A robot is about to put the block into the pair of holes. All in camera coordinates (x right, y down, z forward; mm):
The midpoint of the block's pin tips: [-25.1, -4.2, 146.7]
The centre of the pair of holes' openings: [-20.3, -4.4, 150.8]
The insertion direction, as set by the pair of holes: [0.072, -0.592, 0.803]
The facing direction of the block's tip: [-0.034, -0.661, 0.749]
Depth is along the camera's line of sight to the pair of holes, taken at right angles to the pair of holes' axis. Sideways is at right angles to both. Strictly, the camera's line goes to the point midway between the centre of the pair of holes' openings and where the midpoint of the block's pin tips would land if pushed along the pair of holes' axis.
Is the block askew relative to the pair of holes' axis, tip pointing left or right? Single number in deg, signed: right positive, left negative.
-7
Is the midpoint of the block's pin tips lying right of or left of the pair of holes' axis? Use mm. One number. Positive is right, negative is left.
-5
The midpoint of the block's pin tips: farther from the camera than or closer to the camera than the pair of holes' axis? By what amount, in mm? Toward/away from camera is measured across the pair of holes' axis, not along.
0 mm
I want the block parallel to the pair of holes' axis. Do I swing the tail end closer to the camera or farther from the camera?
closer
